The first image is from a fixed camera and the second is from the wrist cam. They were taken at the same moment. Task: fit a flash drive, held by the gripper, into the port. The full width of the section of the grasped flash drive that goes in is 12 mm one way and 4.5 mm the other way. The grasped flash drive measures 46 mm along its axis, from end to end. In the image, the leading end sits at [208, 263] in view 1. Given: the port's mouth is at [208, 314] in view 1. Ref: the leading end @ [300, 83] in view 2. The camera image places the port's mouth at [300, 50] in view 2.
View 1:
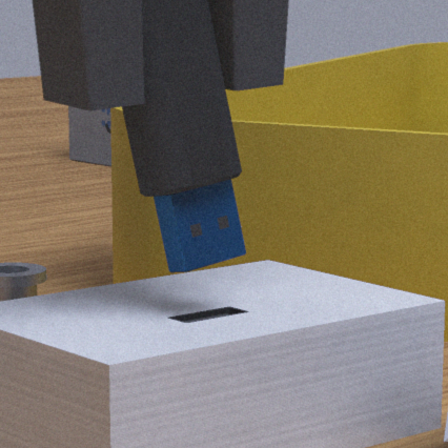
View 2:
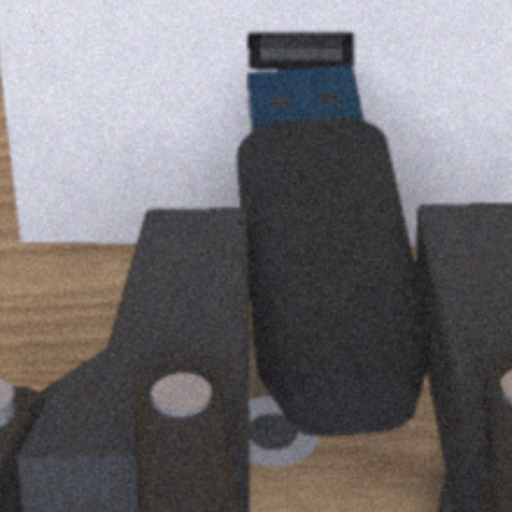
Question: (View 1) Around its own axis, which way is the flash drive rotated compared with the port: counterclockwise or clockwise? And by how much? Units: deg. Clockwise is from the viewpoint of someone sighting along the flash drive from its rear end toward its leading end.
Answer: 0 degrees

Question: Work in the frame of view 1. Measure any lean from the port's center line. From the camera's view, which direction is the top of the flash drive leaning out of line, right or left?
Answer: Left

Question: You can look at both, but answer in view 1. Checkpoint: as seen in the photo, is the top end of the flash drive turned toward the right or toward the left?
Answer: left

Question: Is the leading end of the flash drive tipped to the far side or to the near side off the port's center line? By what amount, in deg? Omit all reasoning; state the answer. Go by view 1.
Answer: near side, 4 degrees

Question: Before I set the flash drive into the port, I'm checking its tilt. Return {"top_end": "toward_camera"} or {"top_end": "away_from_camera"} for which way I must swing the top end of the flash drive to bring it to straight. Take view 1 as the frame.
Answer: {"top_end": "toward_camera"}
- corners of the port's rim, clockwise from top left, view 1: [165, 317], [229, 306], [250, 311], [186, 323]
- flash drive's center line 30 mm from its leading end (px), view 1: [167, 67]
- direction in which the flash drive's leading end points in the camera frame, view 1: [0.19, 0.96, 0.19]
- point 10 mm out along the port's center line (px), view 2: [299, 92]
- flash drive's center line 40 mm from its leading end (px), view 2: [344, 358]
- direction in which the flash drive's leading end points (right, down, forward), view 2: [-0.08, -0.63, 0.77]
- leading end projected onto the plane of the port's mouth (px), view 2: [301, 50]
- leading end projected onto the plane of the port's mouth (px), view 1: [208, 314]

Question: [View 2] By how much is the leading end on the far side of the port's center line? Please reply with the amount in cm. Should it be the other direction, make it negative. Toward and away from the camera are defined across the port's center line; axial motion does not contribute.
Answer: 0.0
